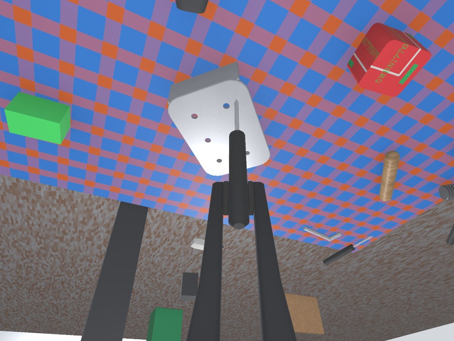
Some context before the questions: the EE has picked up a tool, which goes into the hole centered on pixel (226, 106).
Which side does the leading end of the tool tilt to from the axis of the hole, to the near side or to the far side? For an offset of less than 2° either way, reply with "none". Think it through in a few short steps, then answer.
Leading end at (236, 99)
50 mm back along its center line: (237, 155)
If it were straight, that would be at (240, 155)
The difference has a component of 0.1 px to the near side
At about 1.4 px/mm, that's 0.1 / 1.4 = 0.1 mm
Its tail end leans asin(0.1 / 50) = 0° that way
=> none
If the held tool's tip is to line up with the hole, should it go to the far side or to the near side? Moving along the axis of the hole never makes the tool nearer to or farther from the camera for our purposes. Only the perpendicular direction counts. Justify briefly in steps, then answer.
Leading end at (236, 99), hole at (226, 106)
Gap along the axis ≈ 6.3 mm
Pushed straight in, it lands at (235, 93)
Its miss has a component of 11.8 px to the near side
Scale that way ≈ 1.32 px/mm
Offset = 11.8 / 1.32 = 8.9 mm
=> far side
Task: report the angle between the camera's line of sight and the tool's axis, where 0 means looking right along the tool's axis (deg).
33°
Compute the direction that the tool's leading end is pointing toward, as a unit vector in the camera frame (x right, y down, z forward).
[0.00, -0.75, 0.66]
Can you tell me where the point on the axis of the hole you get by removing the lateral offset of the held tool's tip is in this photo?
(226, 111)
